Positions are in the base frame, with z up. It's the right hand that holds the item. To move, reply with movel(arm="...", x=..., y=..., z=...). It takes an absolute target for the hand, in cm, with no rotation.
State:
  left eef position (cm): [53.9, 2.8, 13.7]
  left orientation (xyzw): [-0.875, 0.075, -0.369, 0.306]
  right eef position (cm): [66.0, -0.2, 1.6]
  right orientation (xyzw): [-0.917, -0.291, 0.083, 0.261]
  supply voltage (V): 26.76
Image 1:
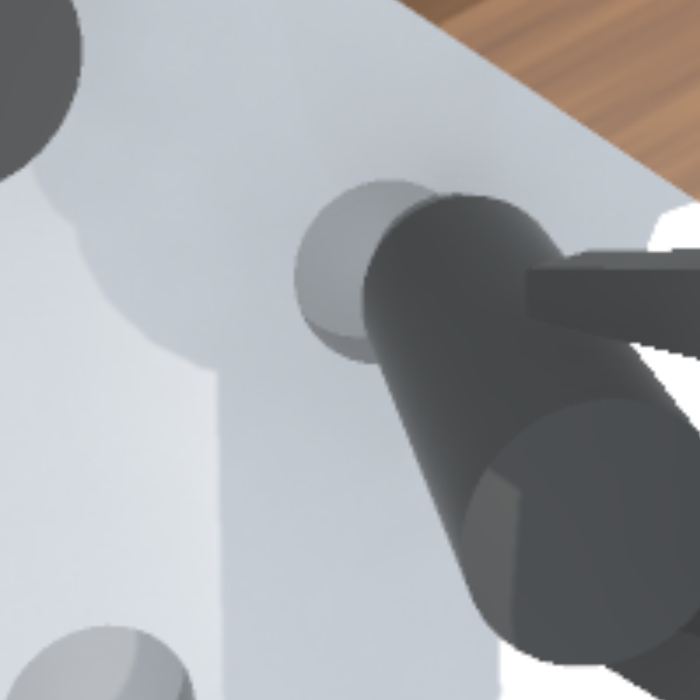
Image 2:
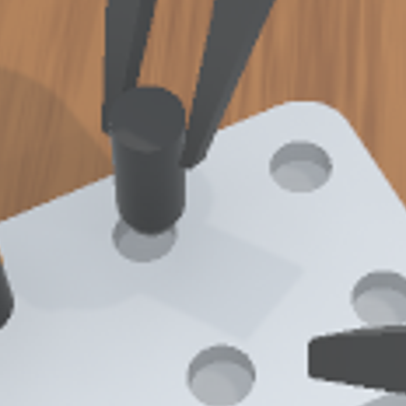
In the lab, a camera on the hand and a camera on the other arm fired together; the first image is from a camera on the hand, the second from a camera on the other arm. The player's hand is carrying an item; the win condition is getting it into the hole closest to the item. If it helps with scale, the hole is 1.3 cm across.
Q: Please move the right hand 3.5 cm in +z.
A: movel(arm="right", x=66.0, y=-0.2, z=5.1)
